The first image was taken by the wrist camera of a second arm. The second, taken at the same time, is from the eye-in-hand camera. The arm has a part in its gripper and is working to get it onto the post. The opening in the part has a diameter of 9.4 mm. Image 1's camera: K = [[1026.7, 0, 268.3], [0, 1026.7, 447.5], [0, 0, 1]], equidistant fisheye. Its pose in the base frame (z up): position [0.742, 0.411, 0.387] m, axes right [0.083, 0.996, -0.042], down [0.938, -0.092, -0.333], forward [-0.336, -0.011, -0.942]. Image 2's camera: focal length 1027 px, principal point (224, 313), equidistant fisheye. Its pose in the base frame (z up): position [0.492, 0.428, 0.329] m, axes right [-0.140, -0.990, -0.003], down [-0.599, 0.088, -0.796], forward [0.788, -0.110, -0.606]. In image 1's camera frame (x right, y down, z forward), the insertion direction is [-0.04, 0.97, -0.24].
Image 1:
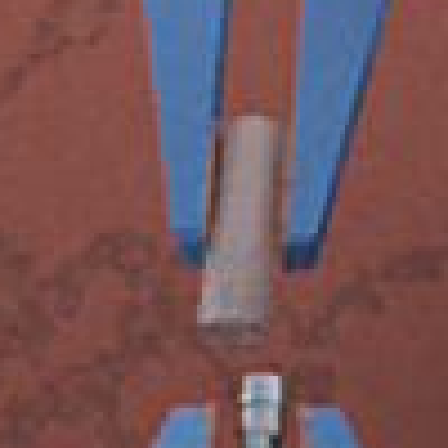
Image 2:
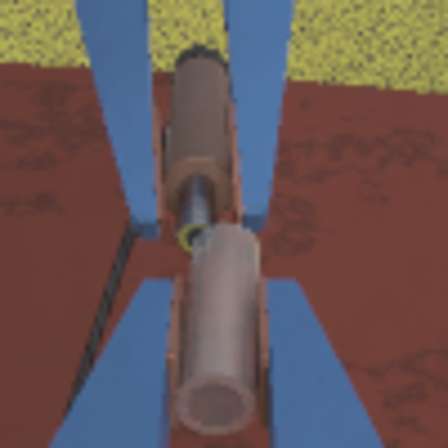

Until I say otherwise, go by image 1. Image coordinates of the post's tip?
(262, 380)
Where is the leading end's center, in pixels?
(232, 335)
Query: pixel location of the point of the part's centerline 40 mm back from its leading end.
(254, 157)
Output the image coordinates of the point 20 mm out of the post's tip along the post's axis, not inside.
(267, 279)
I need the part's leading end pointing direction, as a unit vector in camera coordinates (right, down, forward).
[-0.10, 0.94, -0.32]
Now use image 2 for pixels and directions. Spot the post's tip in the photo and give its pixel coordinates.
(196, 238)
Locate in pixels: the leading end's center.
(226, 250)
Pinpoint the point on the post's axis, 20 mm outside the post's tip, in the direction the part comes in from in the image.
(195, 287)
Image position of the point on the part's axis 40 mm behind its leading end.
(216, 383)
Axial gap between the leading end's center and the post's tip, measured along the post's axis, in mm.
8 mm
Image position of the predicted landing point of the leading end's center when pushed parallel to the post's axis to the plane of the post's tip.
(225, 231)
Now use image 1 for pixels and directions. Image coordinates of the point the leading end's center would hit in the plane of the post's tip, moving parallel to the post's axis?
(229, 376)
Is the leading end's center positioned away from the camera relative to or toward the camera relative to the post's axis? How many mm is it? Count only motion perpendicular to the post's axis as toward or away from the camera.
toward, 1 mm
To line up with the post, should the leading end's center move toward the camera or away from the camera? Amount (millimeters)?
away, 1 mm
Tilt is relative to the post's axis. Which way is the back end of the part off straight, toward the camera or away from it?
Away from the camera, by 5°.
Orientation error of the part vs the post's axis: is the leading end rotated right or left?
left
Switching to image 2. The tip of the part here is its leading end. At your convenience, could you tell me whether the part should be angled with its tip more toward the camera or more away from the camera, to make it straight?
Away
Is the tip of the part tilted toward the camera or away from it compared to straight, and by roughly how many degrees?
Toward the camera, 5°
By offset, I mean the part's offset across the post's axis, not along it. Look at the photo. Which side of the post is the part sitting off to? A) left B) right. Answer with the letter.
B
